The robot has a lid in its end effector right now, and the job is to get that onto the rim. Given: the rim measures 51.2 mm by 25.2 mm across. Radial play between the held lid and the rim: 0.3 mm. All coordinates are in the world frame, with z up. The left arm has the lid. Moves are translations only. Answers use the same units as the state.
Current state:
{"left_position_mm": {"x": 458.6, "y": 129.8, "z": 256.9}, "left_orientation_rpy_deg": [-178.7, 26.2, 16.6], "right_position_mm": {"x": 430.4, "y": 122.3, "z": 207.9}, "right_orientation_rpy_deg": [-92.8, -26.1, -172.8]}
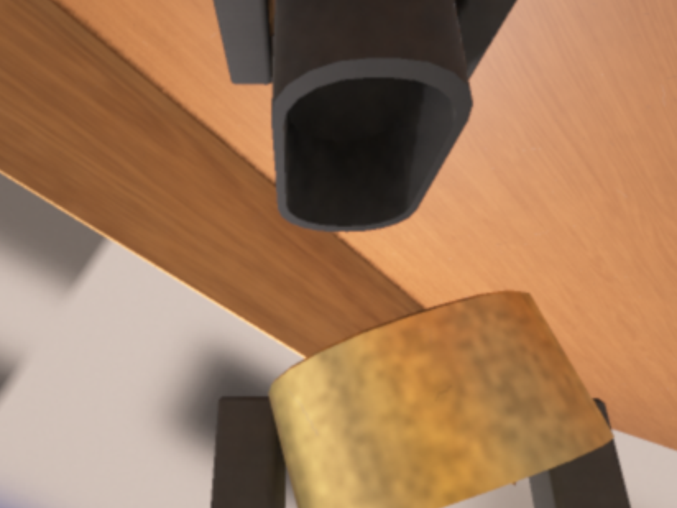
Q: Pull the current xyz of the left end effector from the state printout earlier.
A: {"x": 458.6, "y": 129.8, "z": 256.9}

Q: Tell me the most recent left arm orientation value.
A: [-178.7, 26.2, 16.6]

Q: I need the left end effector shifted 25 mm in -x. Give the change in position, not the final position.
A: {"x": -25.0, "y": 0.0, "z": 0.0}
